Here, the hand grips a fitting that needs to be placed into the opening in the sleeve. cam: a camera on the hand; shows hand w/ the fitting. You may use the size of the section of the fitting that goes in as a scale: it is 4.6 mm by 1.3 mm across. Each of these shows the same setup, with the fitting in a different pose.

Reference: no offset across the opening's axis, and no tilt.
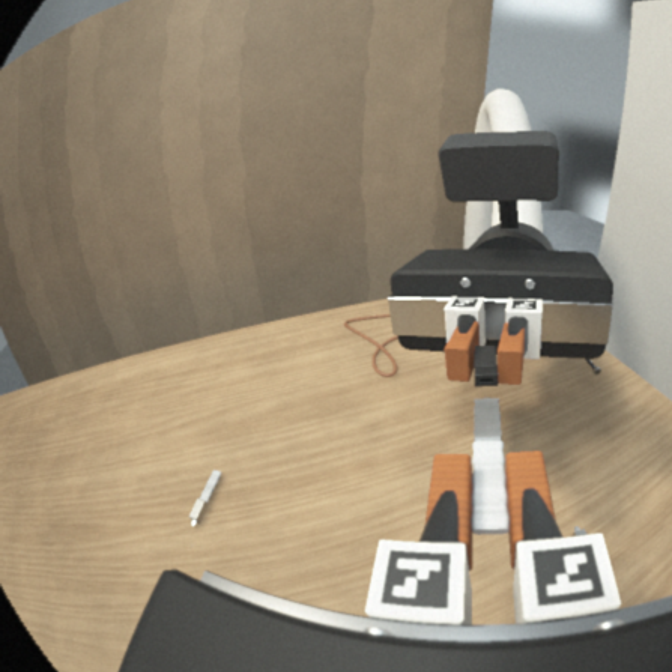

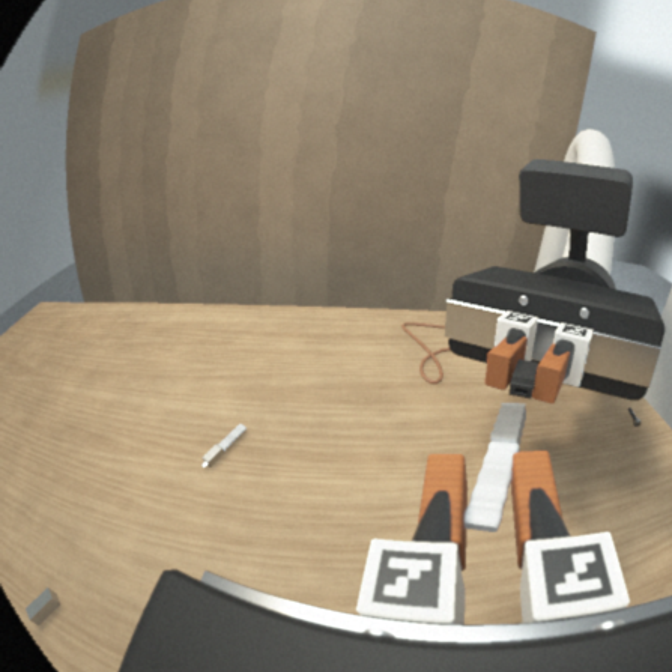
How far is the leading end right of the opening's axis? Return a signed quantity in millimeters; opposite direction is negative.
-0.5
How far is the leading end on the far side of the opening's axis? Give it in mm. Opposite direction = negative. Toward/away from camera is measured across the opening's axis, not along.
-1.1
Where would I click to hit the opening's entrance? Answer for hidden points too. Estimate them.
(520,391)
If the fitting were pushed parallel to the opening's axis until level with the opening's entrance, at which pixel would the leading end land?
(520,388)
